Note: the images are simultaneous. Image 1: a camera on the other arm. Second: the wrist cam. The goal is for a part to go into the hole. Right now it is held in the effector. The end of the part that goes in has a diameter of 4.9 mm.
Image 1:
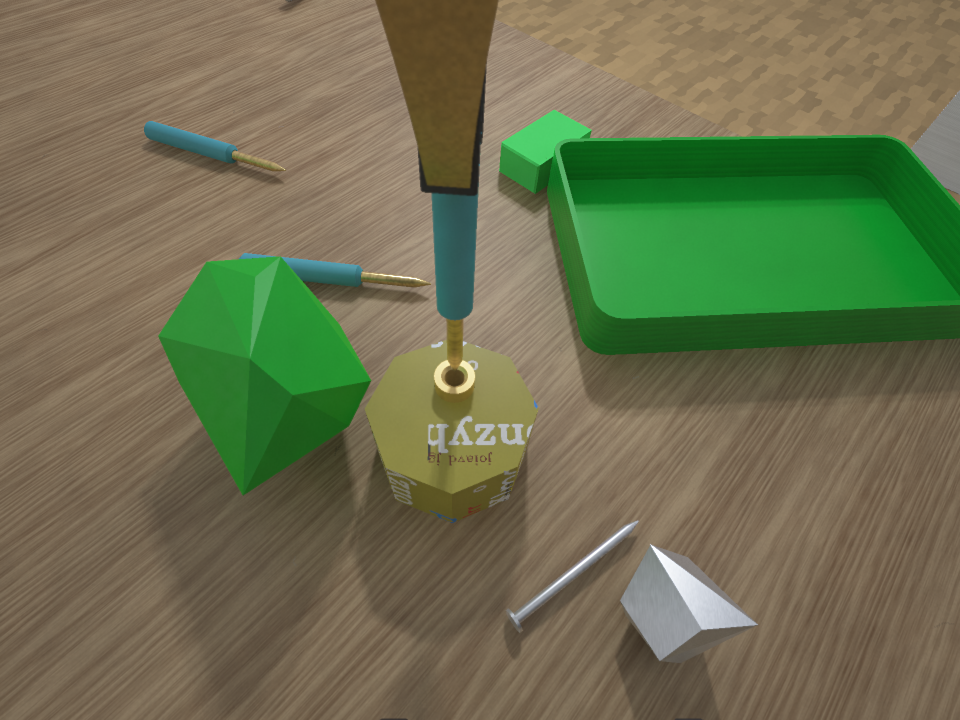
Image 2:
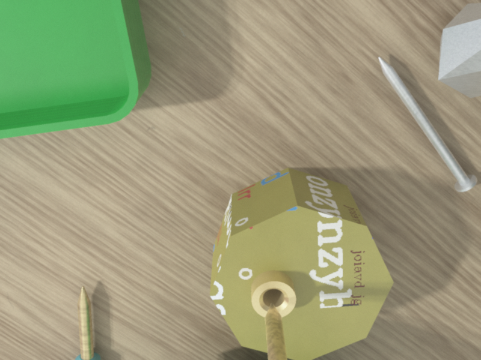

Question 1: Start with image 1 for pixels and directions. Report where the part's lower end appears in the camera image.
(454, 370)

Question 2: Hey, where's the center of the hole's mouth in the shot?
(454, 375)

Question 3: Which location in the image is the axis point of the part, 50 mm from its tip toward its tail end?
(454, 263)

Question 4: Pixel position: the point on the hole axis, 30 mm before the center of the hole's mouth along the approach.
(454, 320)

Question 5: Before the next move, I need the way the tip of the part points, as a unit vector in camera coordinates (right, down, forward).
[-0.04, 0.54, 0.84]

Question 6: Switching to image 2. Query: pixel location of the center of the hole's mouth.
(273, 300)

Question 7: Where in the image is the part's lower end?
(271, 304)

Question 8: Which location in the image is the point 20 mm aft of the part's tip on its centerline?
(276, 347)

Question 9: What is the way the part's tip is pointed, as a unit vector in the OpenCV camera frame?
[0.00, -0.37, 0.93]

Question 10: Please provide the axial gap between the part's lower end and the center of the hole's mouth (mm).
2.0 mm

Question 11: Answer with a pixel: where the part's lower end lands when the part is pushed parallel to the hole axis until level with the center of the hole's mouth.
(271, 300)

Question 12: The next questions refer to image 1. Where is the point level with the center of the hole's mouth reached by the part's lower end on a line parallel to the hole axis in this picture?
(454, 374)

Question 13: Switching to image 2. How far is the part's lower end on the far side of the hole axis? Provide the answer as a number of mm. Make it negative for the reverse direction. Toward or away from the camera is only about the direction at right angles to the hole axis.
-0.1

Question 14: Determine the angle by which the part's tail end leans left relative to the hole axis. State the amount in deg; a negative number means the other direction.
0
